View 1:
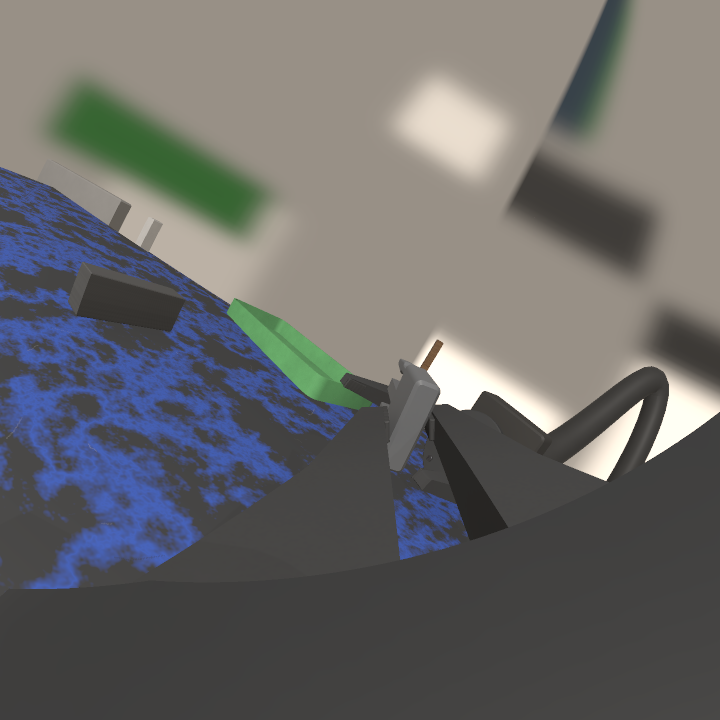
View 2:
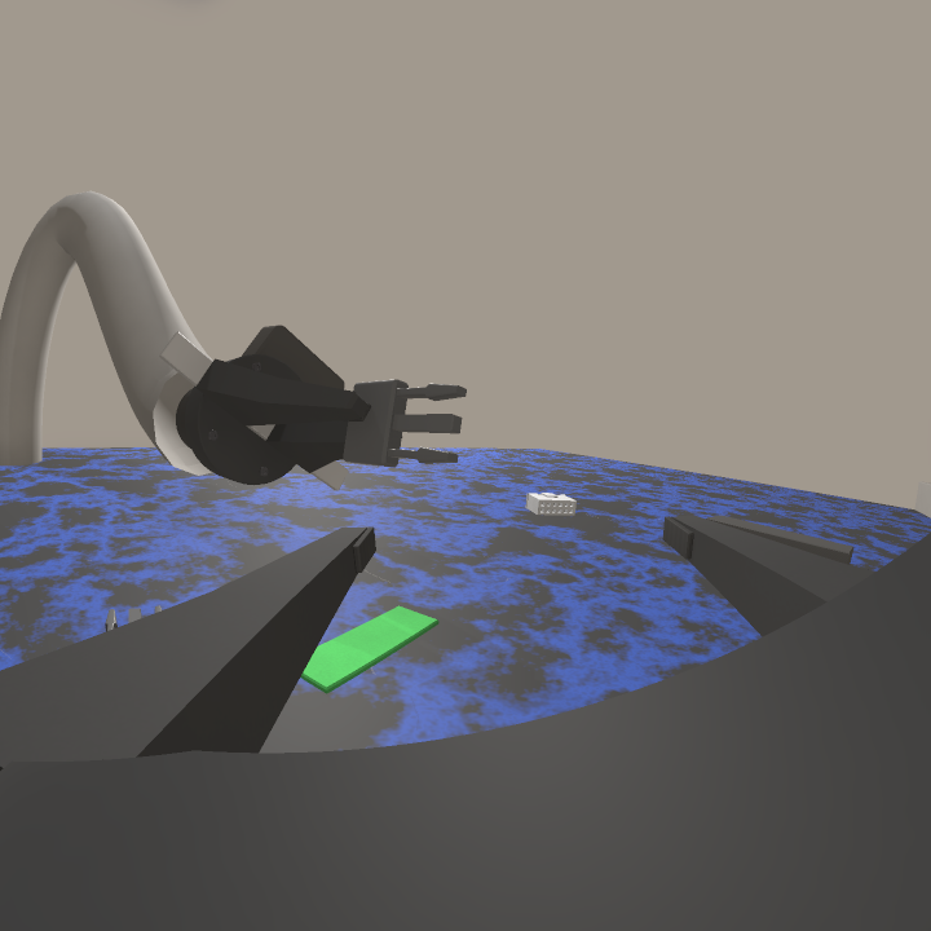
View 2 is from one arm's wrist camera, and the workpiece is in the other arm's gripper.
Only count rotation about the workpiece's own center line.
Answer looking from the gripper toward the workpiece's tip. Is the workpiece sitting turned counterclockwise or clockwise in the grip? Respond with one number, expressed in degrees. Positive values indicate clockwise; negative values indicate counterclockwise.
24
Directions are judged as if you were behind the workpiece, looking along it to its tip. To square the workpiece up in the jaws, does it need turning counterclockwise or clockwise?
counterclockwise
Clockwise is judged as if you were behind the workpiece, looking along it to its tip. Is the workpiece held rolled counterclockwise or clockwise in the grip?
clockwise
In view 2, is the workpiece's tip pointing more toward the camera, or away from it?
toward
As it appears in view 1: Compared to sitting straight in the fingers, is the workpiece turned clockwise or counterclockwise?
clockwise
